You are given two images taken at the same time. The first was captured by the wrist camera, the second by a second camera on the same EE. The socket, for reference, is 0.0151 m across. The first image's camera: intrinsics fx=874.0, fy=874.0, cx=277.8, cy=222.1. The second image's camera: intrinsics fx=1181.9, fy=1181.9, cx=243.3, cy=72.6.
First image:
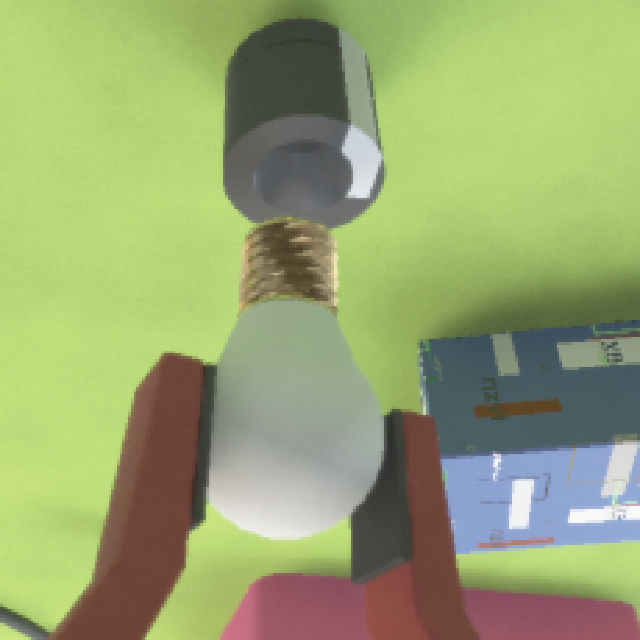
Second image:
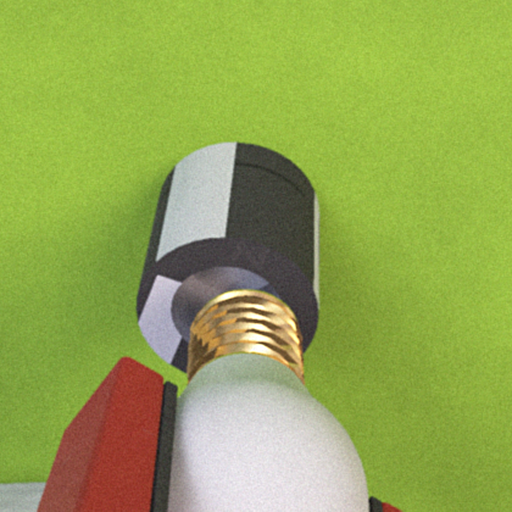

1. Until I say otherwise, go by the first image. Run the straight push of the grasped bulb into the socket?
No. Tilt the grasped bulb's rear end 3° to the right and 6° nearer to the camera, pivoting on its leading end. Move the grasped bulb 3 mm to the right and 4 mm nearer to the camera. Then slide it straight in.

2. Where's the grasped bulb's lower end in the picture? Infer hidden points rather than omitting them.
x=289, y=243

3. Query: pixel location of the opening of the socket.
x=303, y=178

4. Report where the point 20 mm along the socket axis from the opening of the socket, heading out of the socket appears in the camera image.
x=309, y=281

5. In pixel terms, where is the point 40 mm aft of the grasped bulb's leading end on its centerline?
x=283, y=517

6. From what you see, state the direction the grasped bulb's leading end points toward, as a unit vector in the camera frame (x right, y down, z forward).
[0.02, -0.79, 0.61]

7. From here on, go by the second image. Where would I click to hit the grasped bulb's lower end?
x=245, y=334

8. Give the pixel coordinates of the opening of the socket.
x=227, y=312

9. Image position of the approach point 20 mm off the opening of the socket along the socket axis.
x=215, y=421

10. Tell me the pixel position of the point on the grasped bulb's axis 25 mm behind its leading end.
x=245, y=471

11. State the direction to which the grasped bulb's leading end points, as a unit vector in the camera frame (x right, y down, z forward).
[0.00, -0.37, 0.93]

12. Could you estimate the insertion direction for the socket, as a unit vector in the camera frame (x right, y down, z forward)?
[0.06, -0.46, 0.89]

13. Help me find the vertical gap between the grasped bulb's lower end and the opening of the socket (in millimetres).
9 mm

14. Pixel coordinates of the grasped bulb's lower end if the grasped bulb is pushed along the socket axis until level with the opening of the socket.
x=249, y=288

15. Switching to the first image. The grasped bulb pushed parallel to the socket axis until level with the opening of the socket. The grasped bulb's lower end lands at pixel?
x=287, y=200

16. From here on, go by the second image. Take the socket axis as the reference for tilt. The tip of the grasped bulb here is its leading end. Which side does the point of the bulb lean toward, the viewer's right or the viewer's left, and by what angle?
The viewer's left, 3°

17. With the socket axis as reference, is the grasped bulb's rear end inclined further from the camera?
no
